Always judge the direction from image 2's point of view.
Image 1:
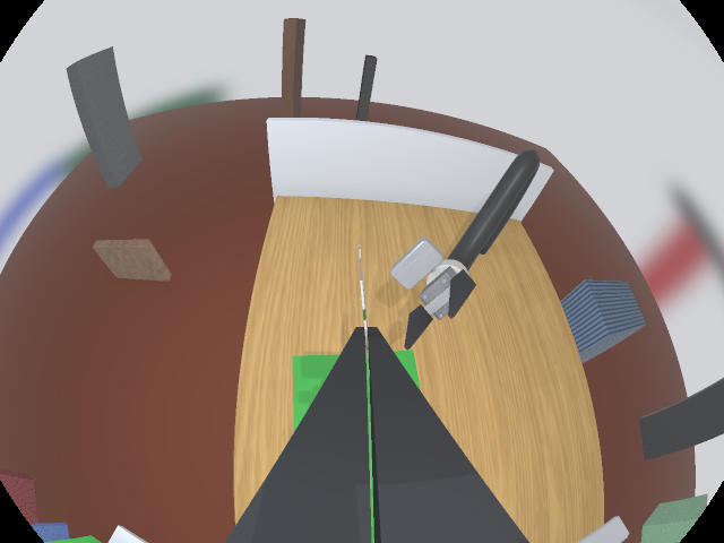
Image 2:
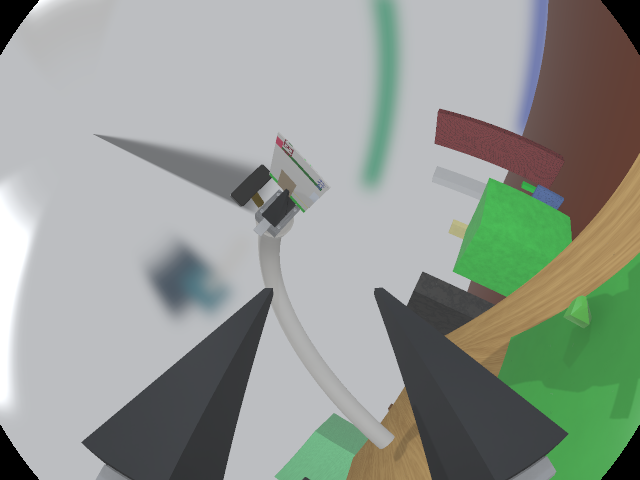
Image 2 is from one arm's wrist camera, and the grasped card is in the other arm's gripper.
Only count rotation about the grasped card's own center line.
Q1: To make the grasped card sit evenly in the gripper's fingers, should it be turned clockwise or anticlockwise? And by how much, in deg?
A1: Anticlockwise, 5°
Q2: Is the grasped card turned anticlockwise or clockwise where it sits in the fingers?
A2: Clockwise
